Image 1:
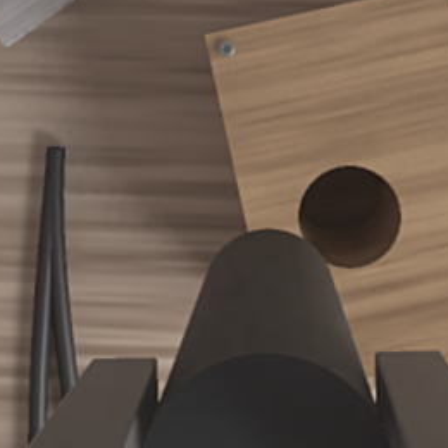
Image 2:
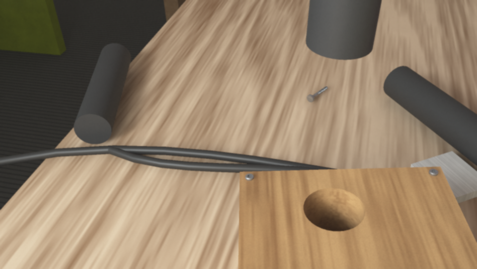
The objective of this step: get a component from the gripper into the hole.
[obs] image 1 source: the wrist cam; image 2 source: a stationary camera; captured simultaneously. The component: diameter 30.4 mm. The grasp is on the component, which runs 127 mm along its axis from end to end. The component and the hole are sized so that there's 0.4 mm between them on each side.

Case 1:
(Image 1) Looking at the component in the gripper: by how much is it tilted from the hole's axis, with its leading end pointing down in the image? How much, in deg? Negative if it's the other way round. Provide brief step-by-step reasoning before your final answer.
Leading end at (268, 294)
50 mm back along its center line: (268, 341)
If it were straight, that would be at (267, 357)
The difference has a component of 15.8 px up in the image
At about 5.39 px/mm, that's 15.8 / 5.39 = 2.9 mm
Its rear end leans asin(2.9 / 50) = 3° that way, so its leading end points down in the image
Final answer: 3

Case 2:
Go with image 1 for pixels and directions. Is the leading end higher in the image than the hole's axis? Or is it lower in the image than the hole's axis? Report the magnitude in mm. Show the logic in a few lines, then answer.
Leading end at (268, 294), hole at (349, 216)
Gap along the axis ≈ 80.3 mm
Pushed straight in, it lands at (270, 232)
Its miss has a component of 16.0 px down in the image
Scale that way ≈ 3.32 px/mm
Offset = 16.0 / 3.32 = 4.8 mm
Final answer: 4.8 mm lower

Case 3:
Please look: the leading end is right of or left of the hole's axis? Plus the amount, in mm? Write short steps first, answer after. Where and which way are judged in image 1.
Leading end at (268, 294), hole at (349, 216)
Gap along the axis ≈ 80.3 mm
Pushed straight in, it lands at (270, 232)
Its miss has a component of 79.4 px left
Scale that way ≈ 3.32 px/mm
Offset = 79.4 / 3.32 = 23.9 mm
Final answer: 23.9 mm left
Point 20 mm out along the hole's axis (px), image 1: (354, 228)
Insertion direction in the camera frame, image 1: [0.01, 0.00, 1.00]
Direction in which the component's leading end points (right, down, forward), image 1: [0.01, 0.06, 1.00]
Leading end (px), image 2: (339, 43)
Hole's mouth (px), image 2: (333, 208)
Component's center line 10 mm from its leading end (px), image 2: (341, 23)
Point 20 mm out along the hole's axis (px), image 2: (336, 179)
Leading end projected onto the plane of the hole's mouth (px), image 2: (328, 177)

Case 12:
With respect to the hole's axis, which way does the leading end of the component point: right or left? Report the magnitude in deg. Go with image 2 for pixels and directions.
3° left

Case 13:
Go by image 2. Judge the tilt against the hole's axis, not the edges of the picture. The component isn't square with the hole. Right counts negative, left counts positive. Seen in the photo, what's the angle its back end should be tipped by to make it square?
3°
